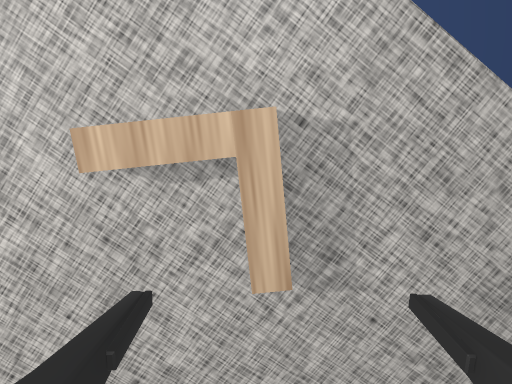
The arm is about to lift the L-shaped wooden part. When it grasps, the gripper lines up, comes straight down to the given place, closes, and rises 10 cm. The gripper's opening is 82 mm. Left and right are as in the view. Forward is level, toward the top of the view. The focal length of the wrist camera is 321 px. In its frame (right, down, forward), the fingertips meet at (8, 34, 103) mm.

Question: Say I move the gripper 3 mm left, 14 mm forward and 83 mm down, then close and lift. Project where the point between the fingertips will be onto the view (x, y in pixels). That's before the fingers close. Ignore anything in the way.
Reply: (262, 198)

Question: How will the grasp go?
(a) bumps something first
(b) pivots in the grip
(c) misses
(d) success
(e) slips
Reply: d

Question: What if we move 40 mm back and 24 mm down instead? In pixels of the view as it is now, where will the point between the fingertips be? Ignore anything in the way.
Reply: (274, 356)

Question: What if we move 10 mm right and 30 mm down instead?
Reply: (300, 260)
